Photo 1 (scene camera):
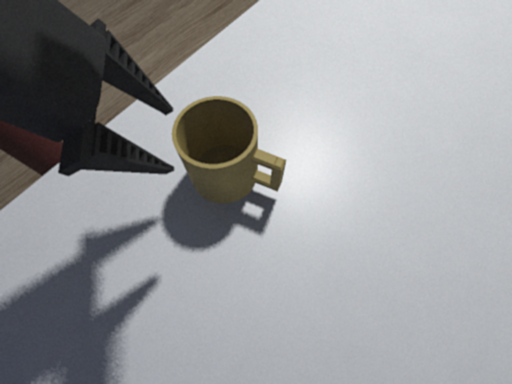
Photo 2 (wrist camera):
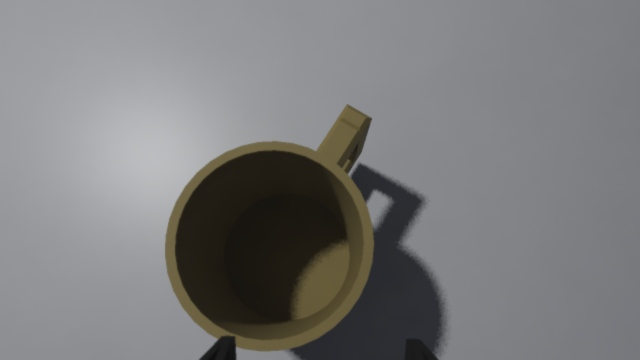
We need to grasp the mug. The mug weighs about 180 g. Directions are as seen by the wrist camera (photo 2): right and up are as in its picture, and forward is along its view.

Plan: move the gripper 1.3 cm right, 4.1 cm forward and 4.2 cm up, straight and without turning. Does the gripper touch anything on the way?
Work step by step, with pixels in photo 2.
Path of the gripper's tip: [320, 349] to [355, 196]
Height above the table: 9.9 cm to 6.9 cm
Nothing is in the way.
Answer: No

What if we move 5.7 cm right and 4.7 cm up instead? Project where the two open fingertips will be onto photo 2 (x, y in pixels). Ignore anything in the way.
[437, 182] and [606, 184]
